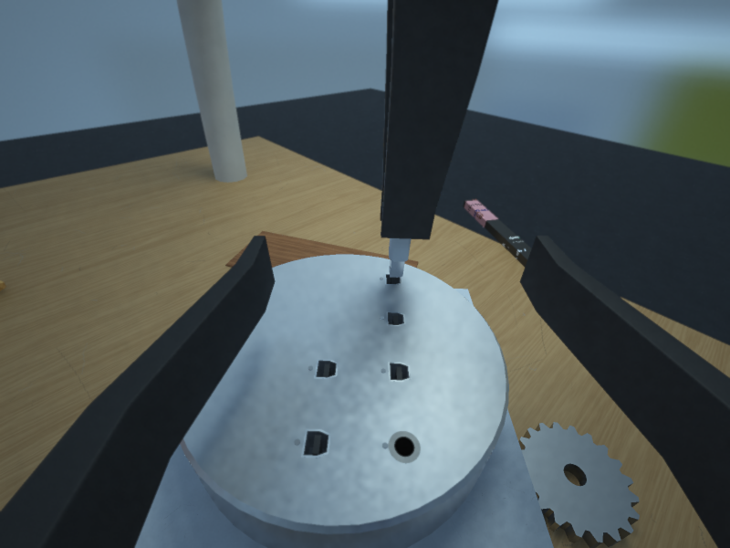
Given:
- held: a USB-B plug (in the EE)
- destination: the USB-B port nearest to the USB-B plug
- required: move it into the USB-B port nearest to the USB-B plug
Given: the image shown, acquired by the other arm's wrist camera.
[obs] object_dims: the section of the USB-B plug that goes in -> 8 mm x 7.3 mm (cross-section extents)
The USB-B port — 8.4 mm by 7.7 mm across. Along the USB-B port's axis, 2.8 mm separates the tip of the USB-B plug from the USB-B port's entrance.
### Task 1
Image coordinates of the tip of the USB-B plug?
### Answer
(395, 273)
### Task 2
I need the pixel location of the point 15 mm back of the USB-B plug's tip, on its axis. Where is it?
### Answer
(398, 251)
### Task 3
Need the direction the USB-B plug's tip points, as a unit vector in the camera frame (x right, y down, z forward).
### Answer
[-0.04, 0.78, 0.63]
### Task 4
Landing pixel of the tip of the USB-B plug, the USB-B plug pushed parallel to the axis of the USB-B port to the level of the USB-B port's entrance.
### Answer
(395, 277)
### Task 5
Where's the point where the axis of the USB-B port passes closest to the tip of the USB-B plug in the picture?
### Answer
(393, 275)
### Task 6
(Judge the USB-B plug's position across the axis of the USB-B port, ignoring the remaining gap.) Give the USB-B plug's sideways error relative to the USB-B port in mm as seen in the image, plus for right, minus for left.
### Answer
+1.2 mm
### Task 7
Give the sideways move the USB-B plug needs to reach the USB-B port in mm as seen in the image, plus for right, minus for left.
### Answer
-1.2 mm
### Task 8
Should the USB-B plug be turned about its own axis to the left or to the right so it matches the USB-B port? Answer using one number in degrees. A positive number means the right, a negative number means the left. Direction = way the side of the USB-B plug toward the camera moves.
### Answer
0
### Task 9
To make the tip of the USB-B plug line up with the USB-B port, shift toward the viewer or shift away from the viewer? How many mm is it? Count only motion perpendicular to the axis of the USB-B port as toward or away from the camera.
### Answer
2.3 mm toward
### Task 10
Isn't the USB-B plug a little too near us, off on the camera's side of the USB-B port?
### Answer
No
